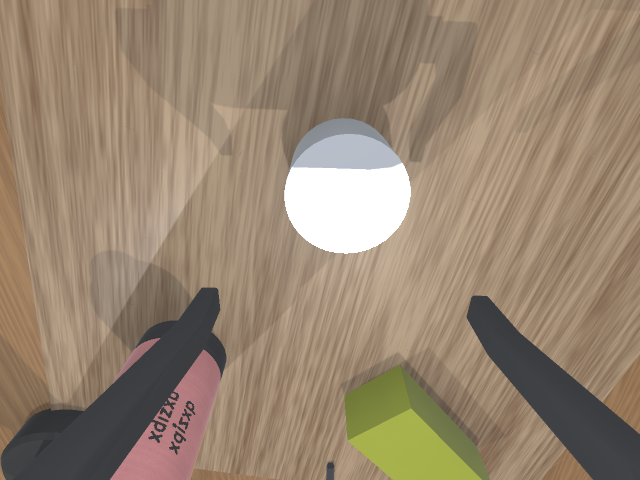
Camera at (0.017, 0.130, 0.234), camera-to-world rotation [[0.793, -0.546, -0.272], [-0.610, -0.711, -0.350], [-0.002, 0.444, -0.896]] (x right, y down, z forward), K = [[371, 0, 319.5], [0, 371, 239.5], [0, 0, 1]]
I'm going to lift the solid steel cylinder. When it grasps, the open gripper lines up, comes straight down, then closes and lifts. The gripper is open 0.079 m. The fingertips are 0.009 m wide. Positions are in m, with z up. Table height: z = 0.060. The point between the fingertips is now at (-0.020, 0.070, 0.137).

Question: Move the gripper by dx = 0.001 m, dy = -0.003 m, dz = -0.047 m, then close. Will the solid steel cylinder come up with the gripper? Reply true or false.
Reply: false

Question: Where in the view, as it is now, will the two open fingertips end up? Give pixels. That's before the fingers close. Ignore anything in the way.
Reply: (252, 239) and (435, 245)

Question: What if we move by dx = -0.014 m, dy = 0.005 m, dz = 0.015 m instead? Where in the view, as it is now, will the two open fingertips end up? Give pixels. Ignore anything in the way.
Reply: (158, 345) and (435, 353)

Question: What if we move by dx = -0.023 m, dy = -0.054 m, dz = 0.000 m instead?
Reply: (276, 422) and (481, 427)
